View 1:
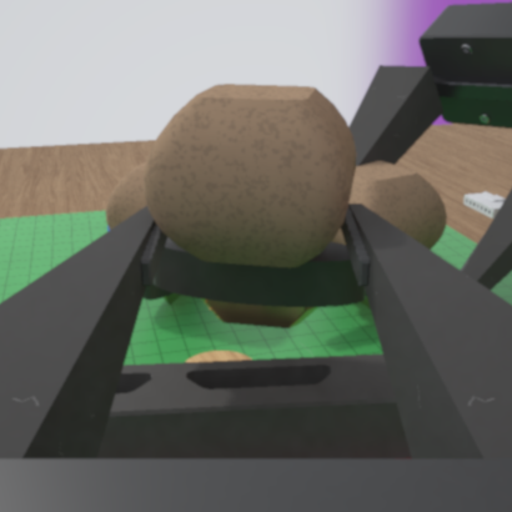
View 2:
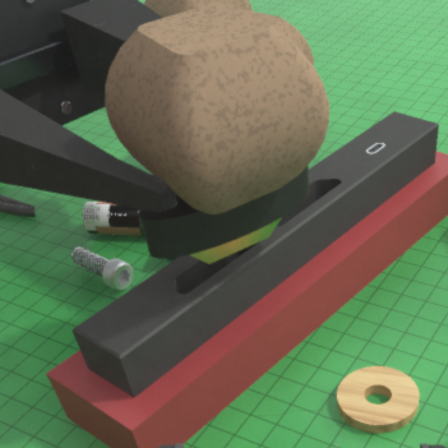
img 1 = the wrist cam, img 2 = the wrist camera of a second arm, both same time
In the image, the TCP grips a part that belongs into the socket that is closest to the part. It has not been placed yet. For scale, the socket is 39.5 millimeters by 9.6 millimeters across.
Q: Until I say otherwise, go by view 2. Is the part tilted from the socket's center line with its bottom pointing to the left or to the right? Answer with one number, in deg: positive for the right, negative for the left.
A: 0.0

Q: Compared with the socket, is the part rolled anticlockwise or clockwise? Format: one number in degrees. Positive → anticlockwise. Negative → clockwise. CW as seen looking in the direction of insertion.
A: -15.3

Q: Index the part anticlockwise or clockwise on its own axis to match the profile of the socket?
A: Anticlockwise

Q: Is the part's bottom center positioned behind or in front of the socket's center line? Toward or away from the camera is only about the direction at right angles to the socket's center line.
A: In front

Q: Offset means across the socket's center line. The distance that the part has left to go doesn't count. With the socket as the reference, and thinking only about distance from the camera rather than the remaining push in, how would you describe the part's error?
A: Closer to the camera than the target

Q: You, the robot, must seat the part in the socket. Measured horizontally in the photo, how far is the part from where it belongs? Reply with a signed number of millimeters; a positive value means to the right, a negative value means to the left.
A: +7.9 mm

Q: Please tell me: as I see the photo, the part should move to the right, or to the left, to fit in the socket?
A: To the left
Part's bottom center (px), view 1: [256, 322]
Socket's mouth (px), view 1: [260, 377]
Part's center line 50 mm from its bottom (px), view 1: [257, 143]
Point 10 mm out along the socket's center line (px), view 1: [260, 343]
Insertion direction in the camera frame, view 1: [0.00, 0.95, 0.32]
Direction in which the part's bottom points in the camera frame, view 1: [-0.01, 0.95, 0.31]
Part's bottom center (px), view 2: [236, 248]
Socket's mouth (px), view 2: [214, 261]
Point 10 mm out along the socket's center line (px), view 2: [210, 235]
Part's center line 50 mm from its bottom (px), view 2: [212, 83]
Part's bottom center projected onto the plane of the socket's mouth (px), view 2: [240, 273]
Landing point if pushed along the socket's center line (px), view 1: [256, 354]

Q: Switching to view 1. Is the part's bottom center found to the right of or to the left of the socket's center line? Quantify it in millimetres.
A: Left, 1.1 mm

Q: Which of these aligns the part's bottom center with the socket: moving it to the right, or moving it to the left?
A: Right
